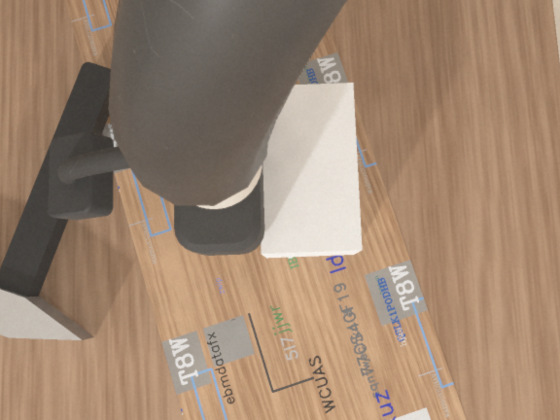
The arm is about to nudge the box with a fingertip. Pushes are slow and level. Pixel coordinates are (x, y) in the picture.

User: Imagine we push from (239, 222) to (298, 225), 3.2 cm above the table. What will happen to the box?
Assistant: It slides, and turns counterclockwise by about 20° (seen from above).

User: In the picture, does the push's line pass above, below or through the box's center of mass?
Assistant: Below it
